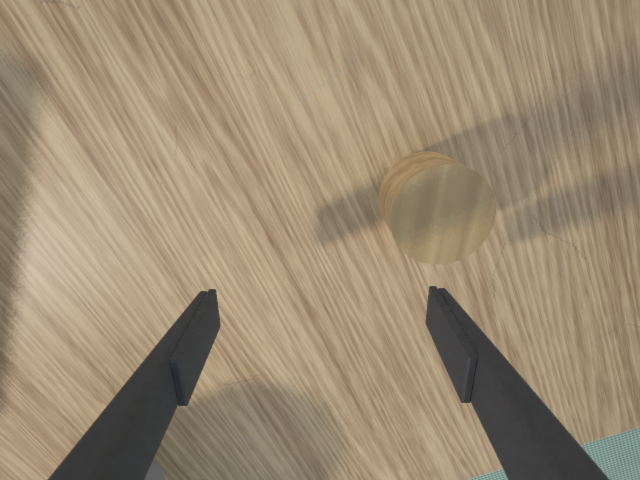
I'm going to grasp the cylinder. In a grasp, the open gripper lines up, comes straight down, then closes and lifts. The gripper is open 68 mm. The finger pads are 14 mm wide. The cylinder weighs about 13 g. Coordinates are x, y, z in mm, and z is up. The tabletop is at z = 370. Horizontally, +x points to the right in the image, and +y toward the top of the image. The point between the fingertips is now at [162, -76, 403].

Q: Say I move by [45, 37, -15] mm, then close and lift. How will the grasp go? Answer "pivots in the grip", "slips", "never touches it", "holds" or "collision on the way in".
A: holds

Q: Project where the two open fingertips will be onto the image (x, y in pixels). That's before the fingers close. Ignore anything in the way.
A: [356, 185] and [563, 182]

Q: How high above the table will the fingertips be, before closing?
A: 18 mm
